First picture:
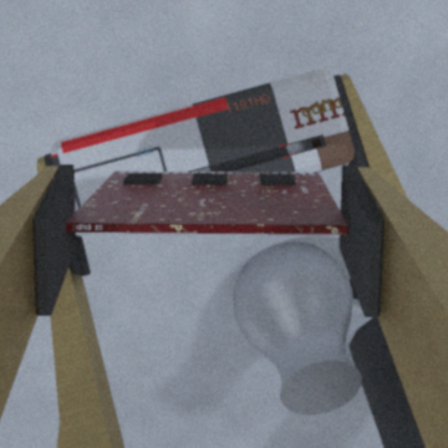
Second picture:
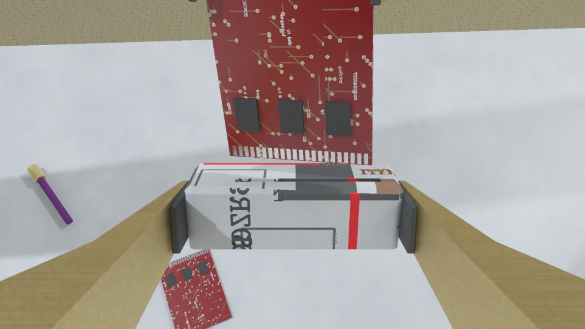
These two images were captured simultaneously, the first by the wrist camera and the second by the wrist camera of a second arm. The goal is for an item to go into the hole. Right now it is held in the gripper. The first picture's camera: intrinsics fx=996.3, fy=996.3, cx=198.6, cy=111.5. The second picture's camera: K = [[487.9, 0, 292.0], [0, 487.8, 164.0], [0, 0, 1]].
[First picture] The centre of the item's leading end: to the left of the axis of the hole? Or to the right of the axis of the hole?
Left
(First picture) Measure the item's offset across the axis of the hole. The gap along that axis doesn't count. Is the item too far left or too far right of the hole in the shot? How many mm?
Left, 3 mm
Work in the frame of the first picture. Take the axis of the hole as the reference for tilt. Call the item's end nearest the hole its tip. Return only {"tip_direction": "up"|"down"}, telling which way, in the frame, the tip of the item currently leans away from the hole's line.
{"tip_direction": "up"}
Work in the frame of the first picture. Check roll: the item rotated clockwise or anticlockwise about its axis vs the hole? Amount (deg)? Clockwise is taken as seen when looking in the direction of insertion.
15.5 deg clockwise
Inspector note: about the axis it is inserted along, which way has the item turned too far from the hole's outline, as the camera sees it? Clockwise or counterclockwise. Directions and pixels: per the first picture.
clockwise
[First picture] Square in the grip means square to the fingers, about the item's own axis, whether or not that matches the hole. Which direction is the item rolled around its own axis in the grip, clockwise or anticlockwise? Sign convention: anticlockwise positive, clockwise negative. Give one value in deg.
0.1
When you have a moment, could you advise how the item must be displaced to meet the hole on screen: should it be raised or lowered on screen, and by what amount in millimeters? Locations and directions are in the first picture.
Raised, 2 mm
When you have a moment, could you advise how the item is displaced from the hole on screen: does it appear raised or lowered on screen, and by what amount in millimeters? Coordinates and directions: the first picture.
Lowered, 2 mm
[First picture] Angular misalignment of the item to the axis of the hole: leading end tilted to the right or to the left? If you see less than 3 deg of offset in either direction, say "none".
none
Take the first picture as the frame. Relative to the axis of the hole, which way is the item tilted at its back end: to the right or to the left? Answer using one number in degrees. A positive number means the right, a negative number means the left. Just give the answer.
-2.2
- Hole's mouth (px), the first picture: (227, 166)
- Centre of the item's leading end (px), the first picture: (216, 175)
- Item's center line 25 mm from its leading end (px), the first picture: (212, 192)
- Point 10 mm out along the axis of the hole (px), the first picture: (228, 166)
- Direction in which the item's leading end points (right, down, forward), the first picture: [0.04, -0.07, 1.00]
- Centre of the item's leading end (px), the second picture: (298, 159)
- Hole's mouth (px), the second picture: (308, 179)
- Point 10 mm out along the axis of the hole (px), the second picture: (308, 150)
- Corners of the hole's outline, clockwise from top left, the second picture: (235, 178), (380, 178), (381, 181), (235, 181)
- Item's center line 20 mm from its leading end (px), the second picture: (294, 100)
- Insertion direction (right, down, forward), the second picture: [0.00, 0.93, 0.38]
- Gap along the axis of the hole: 7 mm
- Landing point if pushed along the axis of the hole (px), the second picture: (298, 181)
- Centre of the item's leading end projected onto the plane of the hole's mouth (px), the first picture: (215, 175)
